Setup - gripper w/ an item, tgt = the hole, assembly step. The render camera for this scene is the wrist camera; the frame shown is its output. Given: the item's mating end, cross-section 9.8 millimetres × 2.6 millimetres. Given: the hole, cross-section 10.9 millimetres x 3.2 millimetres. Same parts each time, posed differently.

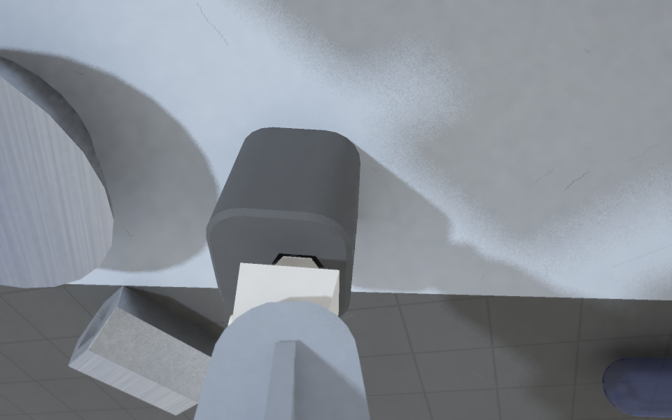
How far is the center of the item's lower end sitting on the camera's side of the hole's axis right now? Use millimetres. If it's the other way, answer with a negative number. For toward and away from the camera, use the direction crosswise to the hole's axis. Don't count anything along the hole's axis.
0
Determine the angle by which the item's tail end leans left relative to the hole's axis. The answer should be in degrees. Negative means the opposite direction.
0
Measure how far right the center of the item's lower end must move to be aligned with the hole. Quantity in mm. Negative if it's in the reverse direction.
0
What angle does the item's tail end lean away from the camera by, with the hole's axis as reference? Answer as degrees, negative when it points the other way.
0
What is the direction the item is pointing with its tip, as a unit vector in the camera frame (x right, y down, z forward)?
[0.08, -0.66, 0.75]

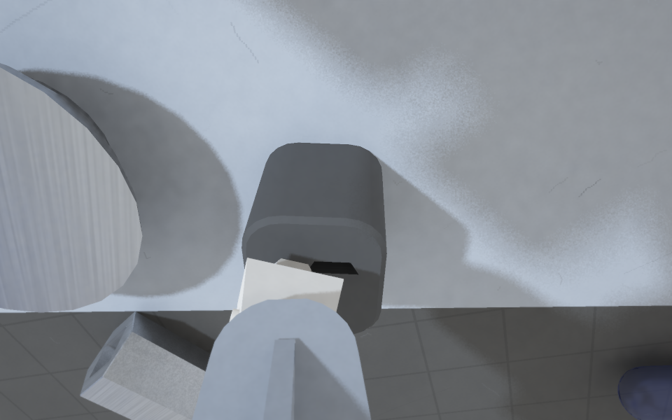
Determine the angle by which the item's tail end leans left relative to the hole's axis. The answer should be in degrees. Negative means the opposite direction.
0
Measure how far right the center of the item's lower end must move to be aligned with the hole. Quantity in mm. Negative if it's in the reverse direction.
+8
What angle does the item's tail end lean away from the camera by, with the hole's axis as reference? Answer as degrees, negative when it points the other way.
0
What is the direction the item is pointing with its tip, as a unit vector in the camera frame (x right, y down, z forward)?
[0.03, -0.60, 0.80]

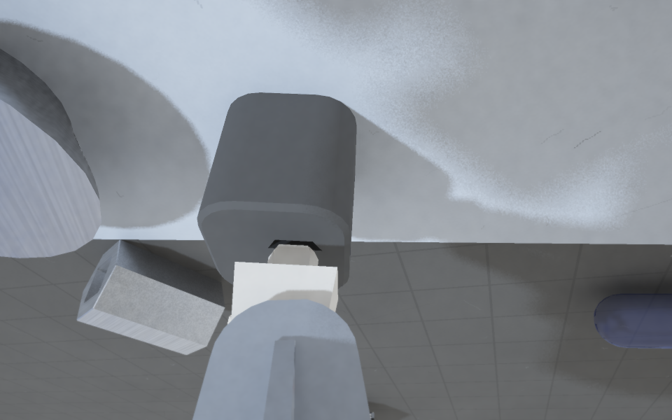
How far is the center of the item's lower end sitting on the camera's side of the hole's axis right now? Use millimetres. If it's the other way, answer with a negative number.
0
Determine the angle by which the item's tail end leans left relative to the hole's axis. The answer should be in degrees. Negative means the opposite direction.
0
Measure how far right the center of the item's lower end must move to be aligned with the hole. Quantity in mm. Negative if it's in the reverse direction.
0
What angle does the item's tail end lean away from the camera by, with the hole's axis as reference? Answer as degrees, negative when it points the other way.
0
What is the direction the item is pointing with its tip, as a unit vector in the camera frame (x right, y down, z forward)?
[0.06, -0.81, 0.59]

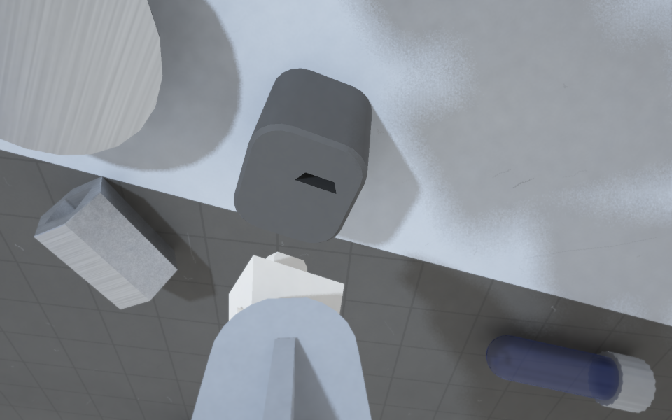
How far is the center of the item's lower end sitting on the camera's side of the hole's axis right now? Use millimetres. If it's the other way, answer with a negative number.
+1
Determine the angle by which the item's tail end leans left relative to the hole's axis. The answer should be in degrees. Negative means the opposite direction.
-6
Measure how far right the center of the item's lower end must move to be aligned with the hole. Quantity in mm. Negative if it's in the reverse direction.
+3
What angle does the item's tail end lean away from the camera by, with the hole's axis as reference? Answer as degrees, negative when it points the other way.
+2
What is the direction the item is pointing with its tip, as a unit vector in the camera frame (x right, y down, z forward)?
[-0.02, -0.70, 0.72]

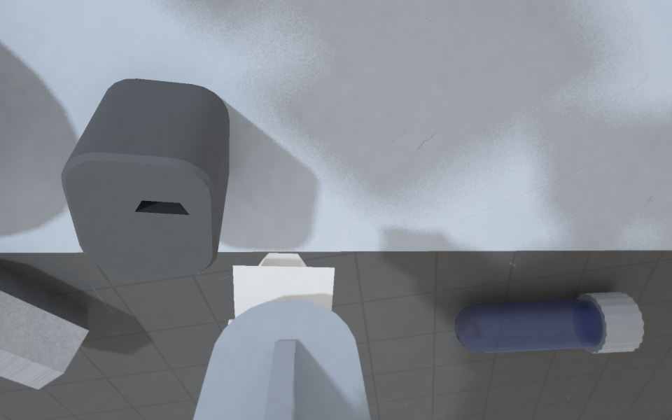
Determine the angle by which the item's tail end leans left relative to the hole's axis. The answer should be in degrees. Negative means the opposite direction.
-1
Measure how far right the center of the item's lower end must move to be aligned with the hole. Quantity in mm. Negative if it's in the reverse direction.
-25
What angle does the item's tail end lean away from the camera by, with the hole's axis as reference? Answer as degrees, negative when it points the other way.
+3
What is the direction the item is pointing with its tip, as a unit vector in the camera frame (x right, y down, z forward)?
[-0.08, -0.72, 0.69]

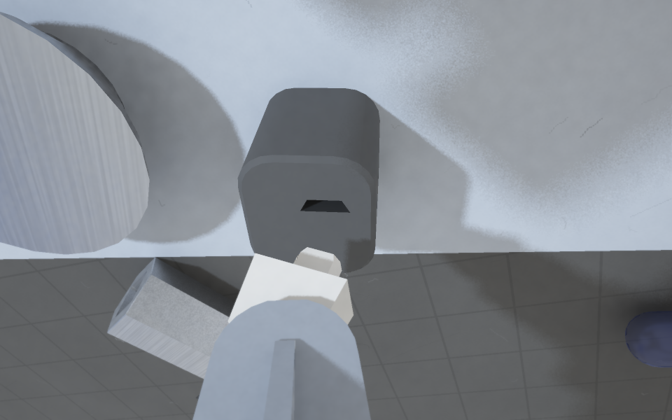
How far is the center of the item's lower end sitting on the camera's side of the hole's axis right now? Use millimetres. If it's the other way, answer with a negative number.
-2
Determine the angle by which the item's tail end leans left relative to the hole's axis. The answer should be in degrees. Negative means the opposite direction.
+15
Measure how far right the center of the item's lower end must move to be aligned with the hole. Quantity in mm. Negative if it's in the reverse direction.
-1
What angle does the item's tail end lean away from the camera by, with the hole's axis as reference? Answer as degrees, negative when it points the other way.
+13
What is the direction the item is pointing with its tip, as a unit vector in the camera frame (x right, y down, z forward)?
[0.37, -0.74, 0.57]

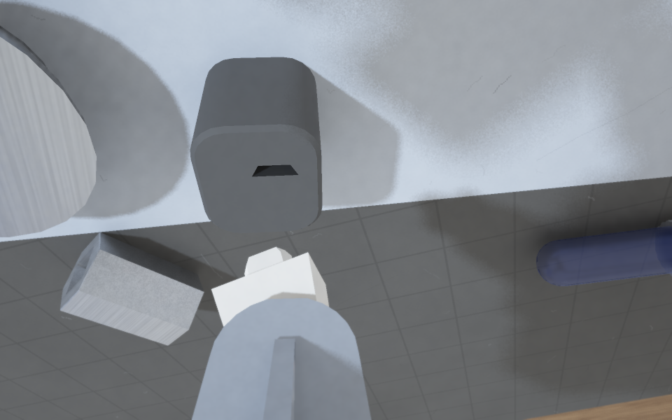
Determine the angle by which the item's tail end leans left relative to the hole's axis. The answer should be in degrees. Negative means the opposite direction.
-13
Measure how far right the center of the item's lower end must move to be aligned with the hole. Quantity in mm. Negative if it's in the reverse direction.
+2
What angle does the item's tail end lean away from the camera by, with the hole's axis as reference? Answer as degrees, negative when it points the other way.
+3
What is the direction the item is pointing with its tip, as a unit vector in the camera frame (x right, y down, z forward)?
[-0.29, -0.75, 0.60]

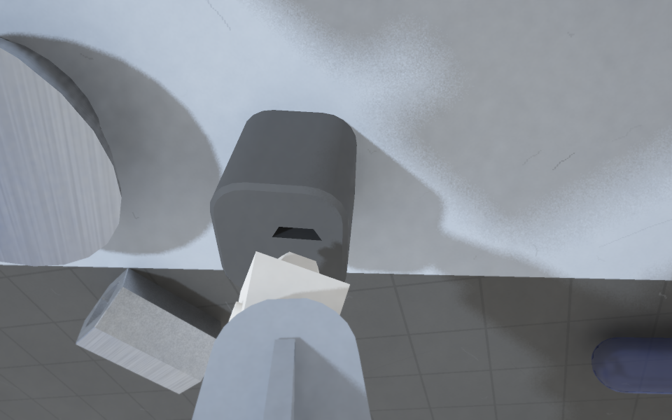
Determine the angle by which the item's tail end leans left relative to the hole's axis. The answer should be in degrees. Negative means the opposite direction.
+2
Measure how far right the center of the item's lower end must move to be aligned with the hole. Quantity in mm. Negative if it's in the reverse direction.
-2
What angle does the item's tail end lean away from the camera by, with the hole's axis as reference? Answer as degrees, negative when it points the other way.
+1
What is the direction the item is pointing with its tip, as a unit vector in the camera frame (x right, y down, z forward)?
[0.13, -0.66, 0.74]
